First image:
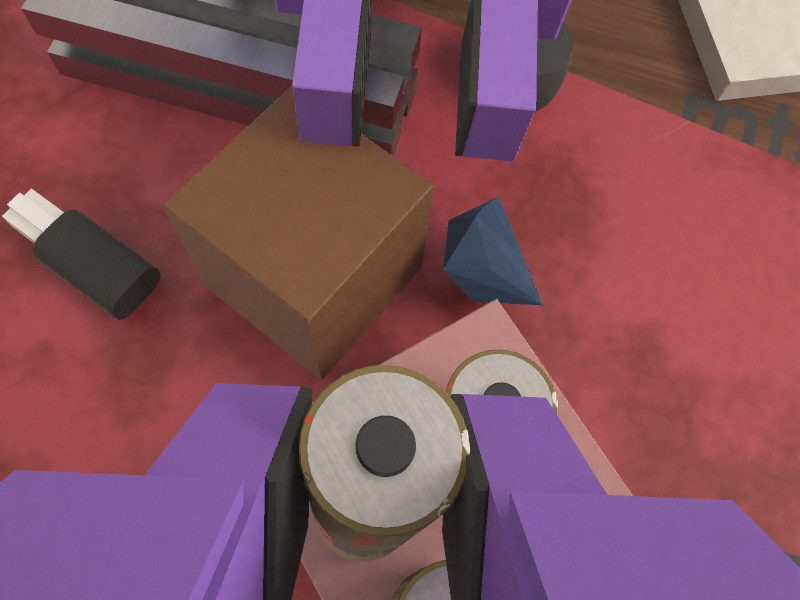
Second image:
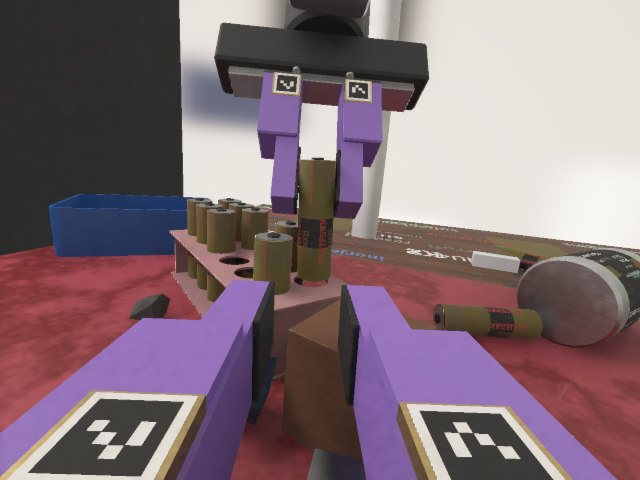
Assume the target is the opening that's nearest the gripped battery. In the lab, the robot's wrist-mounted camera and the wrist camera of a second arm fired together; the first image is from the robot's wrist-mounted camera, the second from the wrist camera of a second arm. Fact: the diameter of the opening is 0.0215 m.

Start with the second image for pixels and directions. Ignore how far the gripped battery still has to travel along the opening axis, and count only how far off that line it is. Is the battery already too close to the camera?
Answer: No
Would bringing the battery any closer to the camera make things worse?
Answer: No
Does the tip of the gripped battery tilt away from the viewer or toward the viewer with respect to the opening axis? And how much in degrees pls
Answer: 0°
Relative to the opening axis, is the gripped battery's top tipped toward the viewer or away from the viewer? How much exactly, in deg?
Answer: 0°
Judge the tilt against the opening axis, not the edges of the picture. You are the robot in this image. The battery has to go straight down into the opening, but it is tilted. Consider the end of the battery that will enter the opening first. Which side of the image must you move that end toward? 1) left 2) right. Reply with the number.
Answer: 1
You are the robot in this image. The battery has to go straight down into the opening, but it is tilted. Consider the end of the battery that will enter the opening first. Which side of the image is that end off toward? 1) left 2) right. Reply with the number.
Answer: 2
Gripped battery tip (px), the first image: (363, 508)
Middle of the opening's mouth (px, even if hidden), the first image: (372, 501)
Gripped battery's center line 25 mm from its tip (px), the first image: (369, 493)
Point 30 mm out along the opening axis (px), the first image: (372, 480)
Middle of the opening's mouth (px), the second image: (310, 280)
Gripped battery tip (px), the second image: (313, 275)
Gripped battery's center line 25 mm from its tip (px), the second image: (315, 236)
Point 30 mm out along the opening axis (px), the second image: (314, 233)
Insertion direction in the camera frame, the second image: [-0.08, 0.96, 0.25]
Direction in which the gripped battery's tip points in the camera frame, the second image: [-0.03, 0.97, 0.25]
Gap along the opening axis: 3 mm
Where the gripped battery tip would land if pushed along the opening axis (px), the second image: (313, 279)
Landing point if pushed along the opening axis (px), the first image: (364, 509)
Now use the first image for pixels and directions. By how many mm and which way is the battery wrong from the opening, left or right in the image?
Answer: 2 mm left
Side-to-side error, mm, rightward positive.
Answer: -2 mm
